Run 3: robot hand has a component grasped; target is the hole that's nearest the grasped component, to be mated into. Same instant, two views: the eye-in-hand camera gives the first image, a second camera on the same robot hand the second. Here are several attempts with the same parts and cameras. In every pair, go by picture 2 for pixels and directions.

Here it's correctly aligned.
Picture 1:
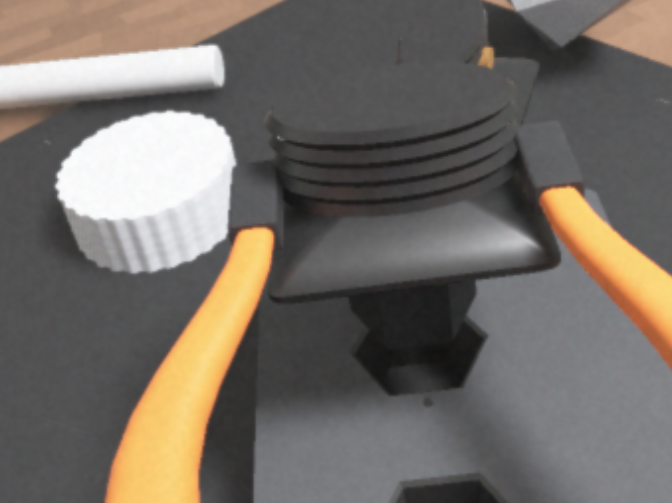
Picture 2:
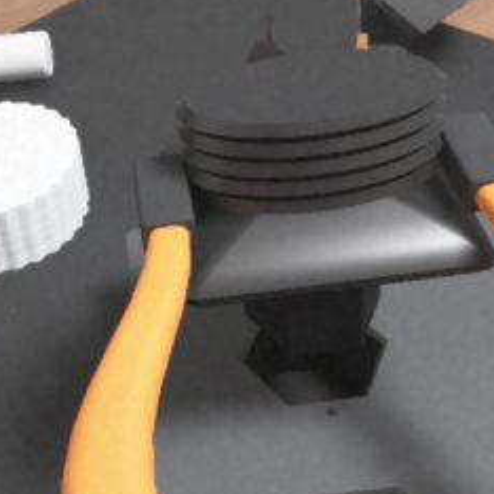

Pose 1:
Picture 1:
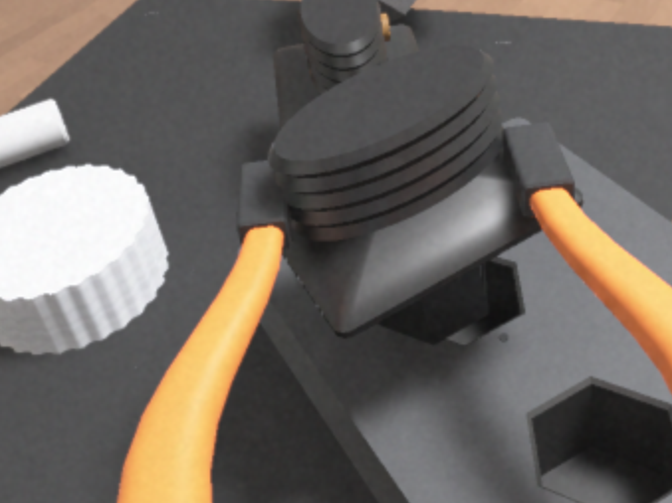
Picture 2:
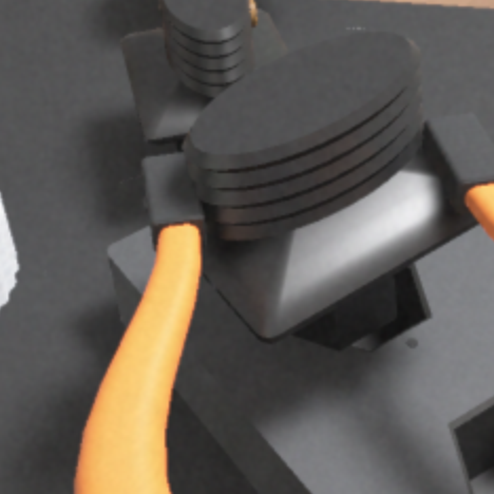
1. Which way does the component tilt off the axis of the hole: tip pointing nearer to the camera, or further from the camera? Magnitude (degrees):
4 degrees further
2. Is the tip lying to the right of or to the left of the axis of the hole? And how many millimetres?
4.9 mm left
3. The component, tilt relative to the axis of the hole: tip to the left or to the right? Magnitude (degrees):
4 degrees right
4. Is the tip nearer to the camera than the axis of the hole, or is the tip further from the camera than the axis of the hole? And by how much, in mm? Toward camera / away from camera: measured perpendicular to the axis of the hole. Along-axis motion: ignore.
5.6 mm nearer
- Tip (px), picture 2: (331, 300)
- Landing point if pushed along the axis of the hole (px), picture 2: (332, 313)

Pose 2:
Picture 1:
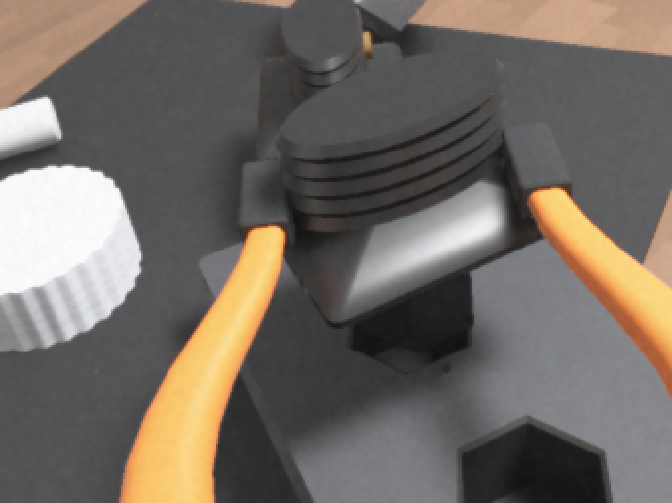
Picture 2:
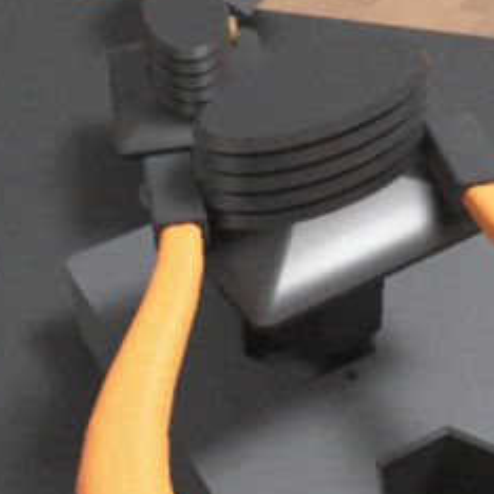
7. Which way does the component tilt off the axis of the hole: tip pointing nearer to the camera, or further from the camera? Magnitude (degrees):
0 degrees
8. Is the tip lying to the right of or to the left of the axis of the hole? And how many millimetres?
2.4 mm right
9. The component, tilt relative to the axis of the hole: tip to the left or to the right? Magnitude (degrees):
0 degrees
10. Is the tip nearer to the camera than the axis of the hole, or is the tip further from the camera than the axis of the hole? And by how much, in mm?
1.9 mm nearer
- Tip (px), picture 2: (316, 309)
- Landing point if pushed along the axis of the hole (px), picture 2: (316, 330)

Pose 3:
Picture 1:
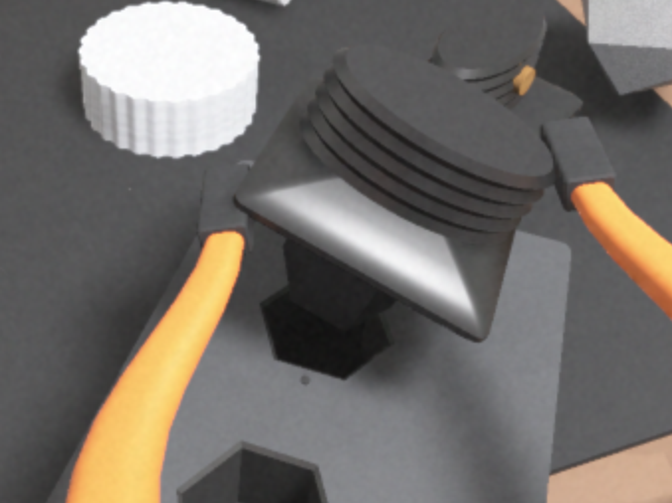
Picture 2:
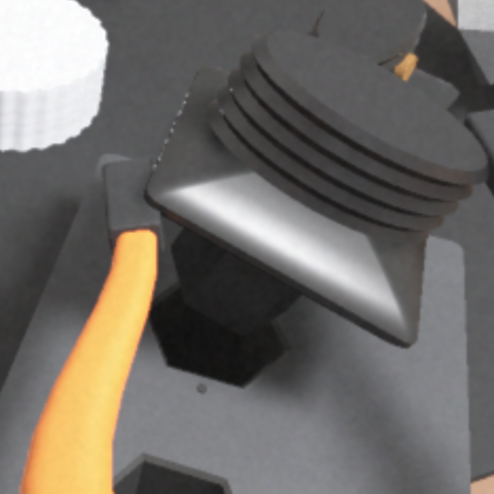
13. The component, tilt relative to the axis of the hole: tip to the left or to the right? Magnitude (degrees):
17 degrees left
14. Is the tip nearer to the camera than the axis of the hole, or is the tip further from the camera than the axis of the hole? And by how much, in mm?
5.0 mm further
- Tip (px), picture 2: (225, 281)
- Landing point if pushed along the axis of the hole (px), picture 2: (218, 308)

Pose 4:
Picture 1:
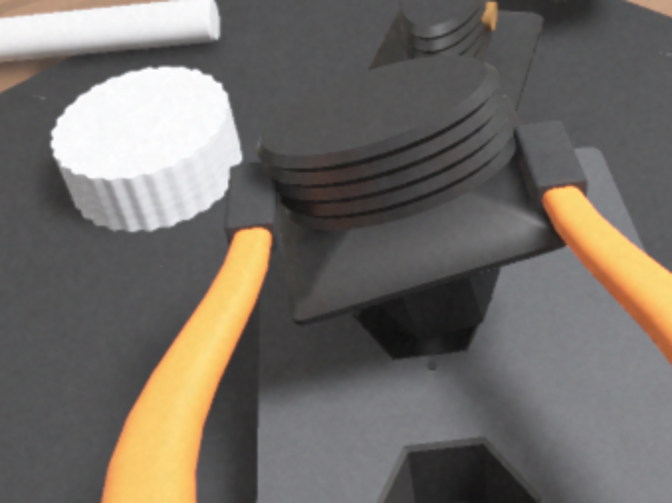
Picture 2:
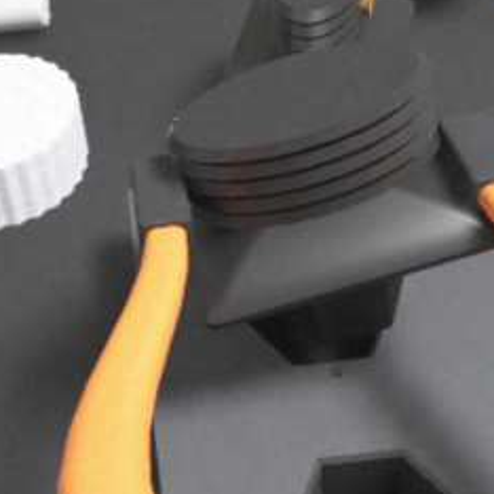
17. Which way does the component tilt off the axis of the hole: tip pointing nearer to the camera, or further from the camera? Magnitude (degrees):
3 degrees further
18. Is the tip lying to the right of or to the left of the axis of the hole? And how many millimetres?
4.4 mm right
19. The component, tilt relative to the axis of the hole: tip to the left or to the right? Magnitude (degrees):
9 degrees right
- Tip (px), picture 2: (340, 294)
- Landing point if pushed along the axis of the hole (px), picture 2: (339, 308)
